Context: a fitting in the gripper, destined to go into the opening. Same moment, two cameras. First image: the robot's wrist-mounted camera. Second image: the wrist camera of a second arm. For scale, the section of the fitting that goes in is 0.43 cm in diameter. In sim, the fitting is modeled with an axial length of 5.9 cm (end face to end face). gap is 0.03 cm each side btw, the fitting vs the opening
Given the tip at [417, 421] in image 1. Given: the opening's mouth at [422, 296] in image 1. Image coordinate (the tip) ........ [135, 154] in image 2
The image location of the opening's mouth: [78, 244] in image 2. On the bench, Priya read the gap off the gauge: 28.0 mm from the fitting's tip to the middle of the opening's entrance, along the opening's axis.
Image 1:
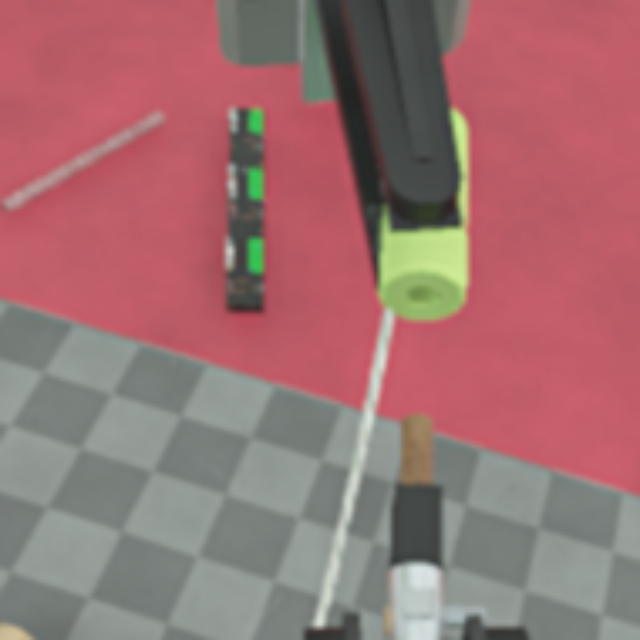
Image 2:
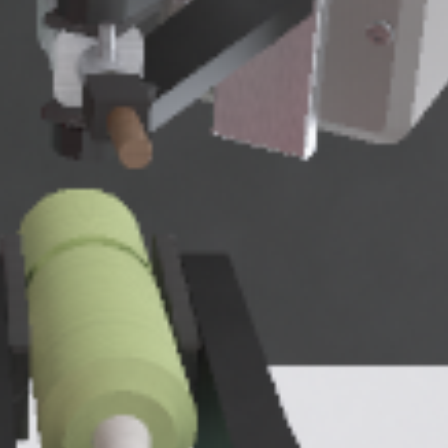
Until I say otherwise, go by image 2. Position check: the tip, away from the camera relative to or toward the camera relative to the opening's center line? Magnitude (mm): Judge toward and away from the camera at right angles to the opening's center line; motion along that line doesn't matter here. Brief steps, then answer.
Image 2: tip at [135, 154], opening at [78, 244]
Image 1: tip at [417, 421], opening at [422, 296]
Let g be the gap along the axis, d the offset away from image 2's camera, and s the offset to the right in image 2
s ≈ 9.1 mm
In image 2 it looks 9.3 mm out along the axis: 0.44 g - 0.9 d + 0.06 s = 9.3
In image 1 it looks 16.4 mm out along the axis: 0.8 g - 0.22 d - 0.56 s = 16.4
Solving: g = 28.0 mm, d = 3.9 mm
=> away, 3.9 mm
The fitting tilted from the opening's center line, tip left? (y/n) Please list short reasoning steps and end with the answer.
Tip at [135, 154]
30 mm back along its center line: [101, 72]
If it were straight, that would be at [108, 76]
The difference has a component of 5.5 px left
At about 6.91 px/mm, that's 5.5 / 6.91 = 0.8 mm
Its tail end leans asin(0.8 / 30) = 2° that way, so its tip points right
=> no
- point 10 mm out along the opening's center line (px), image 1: [420, 351]
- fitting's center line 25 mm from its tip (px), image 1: [415, 601]
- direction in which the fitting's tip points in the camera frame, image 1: [0.04, -0.87, 0.49]
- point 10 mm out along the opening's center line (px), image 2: [69, 205]
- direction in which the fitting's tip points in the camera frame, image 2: [0.08, 0.27, -0.96]
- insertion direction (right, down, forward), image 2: [0.04, 0.25, -0.97]
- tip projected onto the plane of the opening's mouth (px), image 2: [170, 253]
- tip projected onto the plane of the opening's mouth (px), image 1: [421, 255]
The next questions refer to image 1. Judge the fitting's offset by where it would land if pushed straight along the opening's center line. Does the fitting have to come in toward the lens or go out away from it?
out
